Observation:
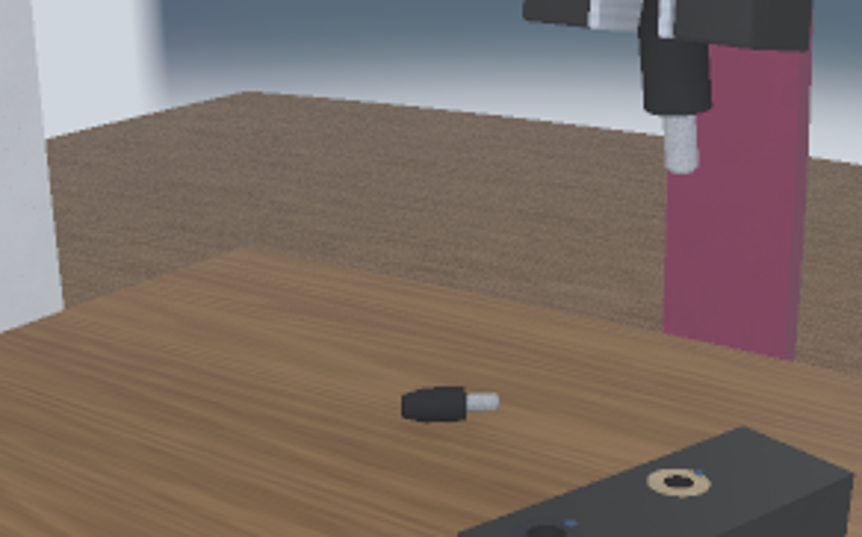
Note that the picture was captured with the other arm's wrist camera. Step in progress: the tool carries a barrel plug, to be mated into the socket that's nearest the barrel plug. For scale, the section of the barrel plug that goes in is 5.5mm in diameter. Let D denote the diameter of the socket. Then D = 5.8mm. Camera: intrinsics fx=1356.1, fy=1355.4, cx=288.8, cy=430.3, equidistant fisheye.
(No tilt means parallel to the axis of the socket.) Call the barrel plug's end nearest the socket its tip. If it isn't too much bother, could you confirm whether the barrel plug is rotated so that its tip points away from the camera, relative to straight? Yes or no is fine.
Yes
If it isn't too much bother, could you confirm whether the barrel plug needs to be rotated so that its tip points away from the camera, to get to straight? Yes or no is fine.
No
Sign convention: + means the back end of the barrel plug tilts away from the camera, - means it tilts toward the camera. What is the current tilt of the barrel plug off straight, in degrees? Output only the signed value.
-5
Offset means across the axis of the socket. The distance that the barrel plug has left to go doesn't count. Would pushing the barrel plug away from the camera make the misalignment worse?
No
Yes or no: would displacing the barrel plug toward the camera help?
No
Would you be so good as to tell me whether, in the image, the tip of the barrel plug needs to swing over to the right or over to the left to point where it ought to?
It needs to swing 5° over to the left.
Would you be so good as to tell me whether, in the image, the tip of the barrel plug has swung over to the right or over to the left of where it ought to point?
It has swung 5° over to the right.
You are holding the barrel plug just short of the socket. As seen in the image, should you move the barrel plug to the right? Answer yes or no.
Yes
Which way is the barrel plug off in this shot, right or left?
It's off to the left.
